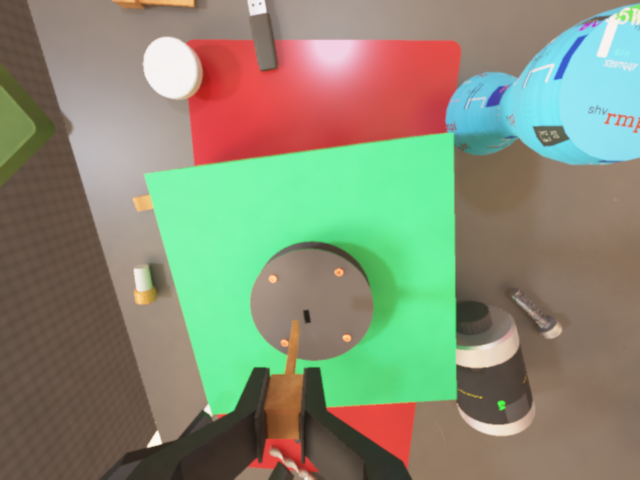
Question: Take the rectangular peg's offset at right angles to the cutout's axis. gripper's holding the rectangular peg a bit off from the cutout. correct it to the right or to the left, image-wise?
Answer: to the right
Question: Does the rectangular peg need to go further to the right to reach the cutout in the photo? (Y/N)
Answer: Y
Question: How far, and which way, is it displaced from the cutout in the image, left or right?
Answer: 5 mm left
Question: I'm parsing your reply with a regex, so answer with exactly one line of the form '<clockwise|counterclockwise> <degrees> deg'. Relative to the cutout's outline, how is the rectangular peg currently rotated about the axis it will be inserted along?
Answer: clockwise 7.4 deg
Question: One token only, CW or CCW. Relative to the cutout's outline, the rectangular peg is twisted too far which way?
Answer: CW
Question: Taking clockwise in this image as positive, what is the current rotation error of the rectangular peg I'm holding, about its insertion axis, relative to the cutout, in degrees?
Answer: +7.4°
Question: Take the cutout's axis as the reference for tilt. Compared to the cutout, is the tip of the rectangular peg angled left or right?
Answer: Left.
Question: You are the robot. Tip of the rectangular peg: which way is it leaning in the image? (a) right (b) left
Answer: b
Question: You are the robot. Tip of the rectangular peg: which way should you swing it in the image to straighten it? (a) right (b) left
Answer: a
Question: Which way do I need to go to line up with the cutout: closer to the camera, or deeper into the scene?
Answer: Deeper into the scene.
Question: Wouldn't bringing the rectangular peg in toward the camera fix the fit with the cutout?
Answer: No
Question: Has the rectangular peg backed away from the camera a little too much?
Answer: No
